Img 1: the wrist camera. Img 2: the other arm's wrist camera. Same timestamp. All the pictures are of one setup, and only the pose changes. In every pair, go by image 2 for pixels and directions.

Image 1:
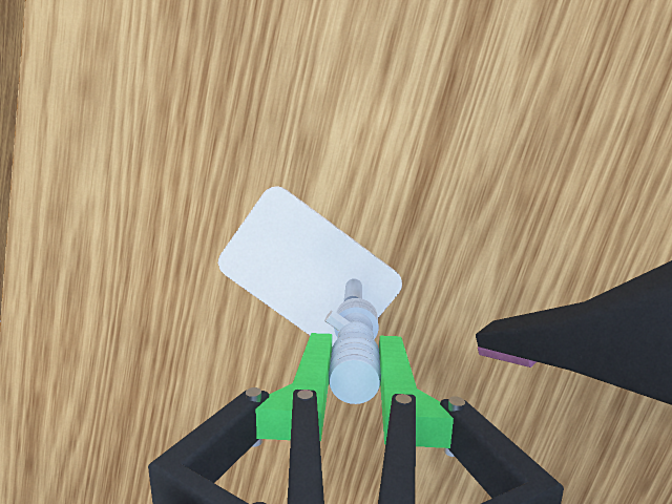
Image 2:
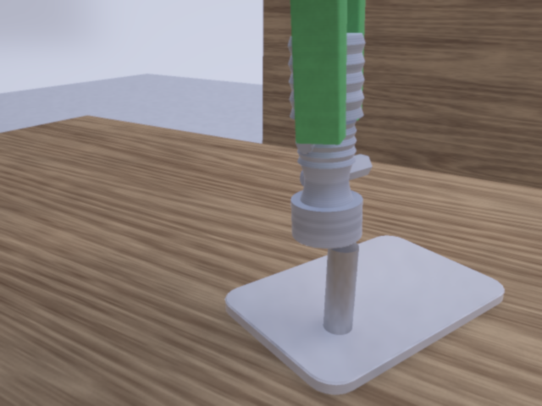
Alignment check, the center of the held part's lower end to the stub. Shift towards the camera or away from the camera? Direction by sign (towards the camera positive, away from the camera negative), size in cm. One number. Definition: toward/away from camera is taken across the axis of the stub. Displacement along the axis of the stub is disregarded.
-0.1
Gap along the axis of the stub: 0.4 cm

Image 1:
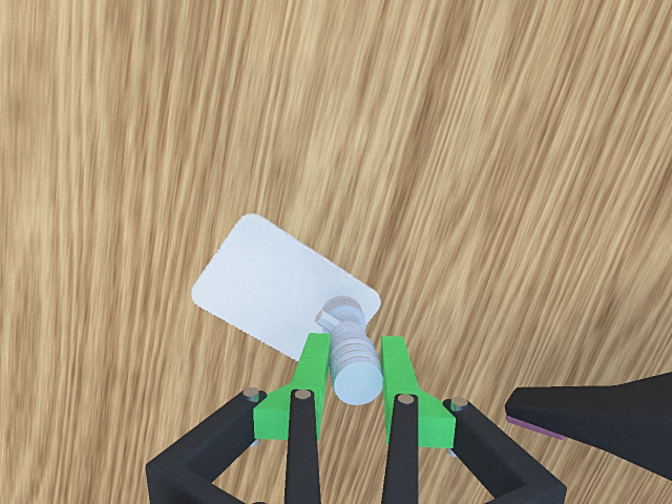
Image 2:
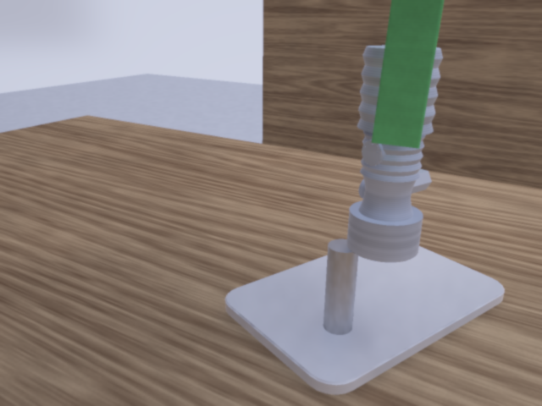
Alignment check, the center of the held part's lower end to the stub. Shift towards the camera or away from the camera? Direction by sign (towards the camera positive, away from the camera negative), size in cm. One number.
-0.1
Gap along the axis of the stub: 0.1 cm

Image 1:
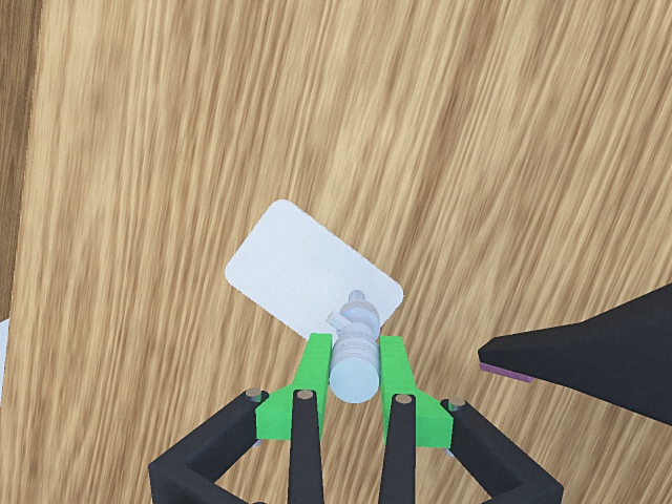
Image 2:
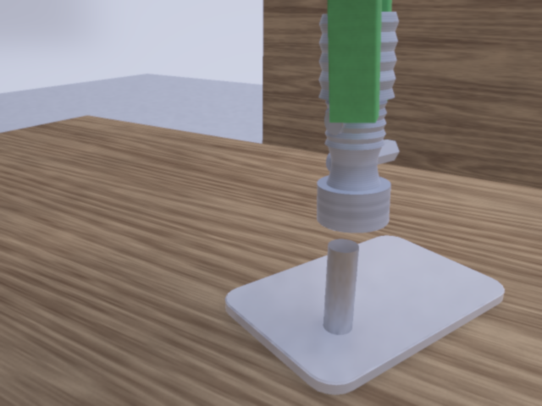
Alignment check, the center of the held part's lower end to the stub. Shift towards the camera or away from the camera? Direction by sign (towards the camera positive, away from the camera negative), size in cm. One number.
-0.1
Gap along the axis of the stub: 0.9 cm
